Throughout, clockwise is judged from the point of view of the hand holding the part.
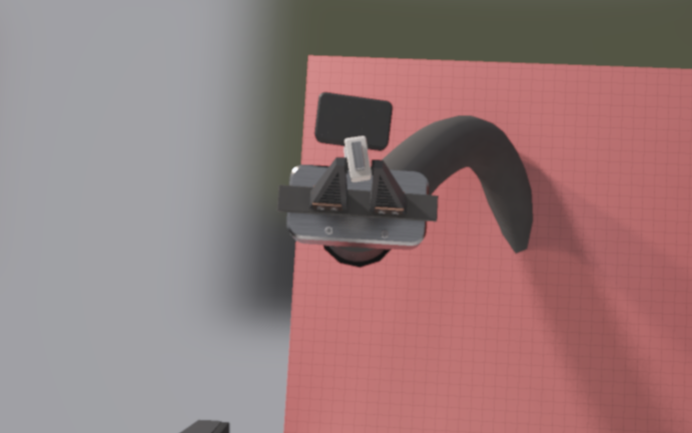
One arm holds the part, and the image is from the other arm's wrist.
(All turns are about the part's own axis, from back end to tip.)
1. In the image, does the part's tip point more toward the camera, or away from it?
Toward
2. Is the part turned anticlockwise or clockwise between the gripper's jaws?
Clockwise
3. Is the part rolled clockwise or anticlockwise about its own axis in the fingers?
Clockwise
